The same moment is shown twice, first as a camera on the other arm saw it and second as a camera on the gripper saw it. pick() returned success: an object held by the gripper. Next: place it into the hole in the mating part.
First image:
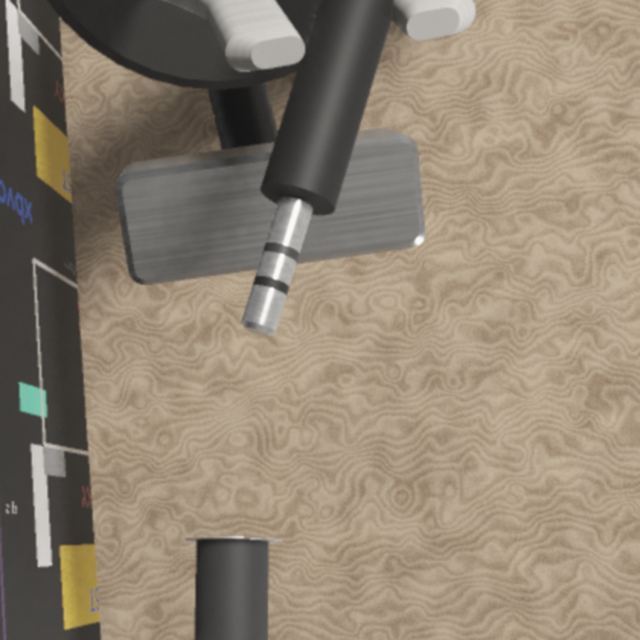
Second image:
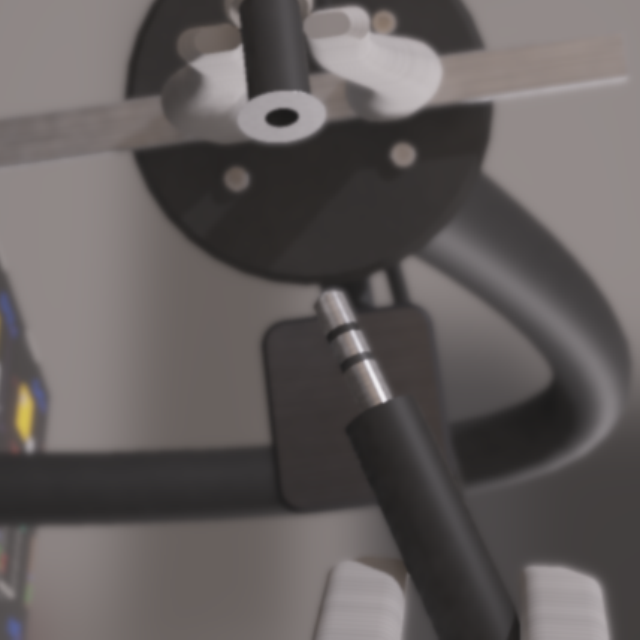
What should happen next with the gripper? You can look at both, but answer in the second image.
Tilt the object's tail end 16° left, pivoting on its leading end. Shift the object 2.3 mm left and 5.0 mm toward the camera. Then slide it straight in.

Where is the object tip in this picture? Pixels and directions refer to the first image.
(256, 332)

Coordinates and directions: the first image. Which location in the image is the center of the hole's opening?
(232, 540)

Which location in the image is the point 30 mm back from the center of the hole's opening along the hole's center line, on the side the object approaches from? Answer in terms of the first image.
(236, 245)

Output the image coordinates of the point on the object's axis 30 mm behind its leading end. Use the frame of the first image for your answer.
(341, 55)

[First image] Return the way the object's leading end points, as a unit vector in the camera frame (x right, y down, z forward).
[-0.29, 0.94, -0.19]

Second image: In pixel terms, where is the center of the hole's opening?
(281, 117)

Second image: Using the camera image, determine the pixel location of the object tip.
(326, 296)

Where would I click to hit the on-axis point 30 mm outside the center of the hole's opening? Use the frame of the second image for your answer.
(311, 375)

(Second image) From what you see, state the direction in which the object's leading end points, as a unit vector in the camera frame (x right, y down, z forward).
[-0.42, -0.82, 0.40]

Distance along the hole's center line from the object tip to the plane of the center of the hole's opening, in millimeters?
19.6 mm

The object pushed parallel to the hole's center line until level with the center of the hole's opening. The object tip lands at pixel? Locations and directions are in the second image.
(306, 140)

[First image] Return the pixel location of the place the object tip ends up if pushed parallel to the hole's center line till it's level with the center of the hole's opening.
(254, 537)

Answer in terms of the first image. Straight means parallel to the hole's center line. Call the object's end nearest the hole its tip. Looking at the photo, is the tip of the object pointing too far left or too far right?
It's pointing too far left.

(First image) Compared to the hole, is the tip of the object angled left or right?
Left.
